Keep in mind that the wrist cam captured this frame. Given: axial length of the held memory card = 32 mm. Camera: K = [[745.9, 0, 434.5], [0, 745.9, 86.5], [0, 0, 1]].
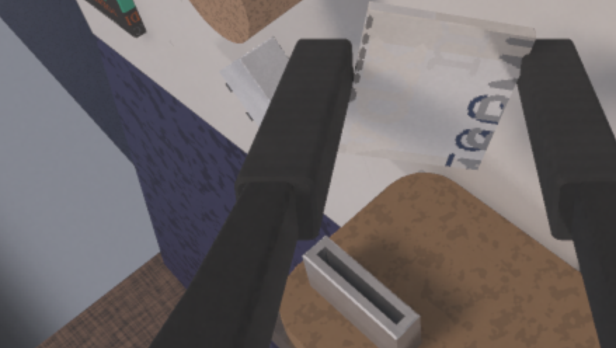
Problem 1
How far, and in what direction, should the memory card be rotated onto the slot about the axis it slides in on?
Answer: 43 degrees clockwise

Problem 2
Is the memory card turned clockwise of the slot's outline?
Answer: No.

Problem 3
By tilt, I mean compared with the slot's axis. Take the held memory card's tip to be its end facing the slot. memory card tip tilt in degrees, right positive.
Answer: -13

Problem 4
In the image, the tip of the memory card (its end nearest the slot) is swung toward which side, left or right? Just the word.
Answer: left
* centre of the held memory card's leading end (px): (408, 157)
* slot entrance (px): (359, 284)
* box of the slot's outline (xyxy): [315, 246, 405, 325]
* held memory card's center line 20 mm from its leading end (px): (434, 77)
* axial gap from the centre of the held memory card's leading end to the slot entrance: 44.3 mm
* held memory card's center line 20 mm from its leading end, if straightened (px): (404, 76)
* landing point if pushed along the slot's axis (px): (416, 283)
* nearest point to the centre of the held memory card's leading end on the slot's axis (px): (337, 158)
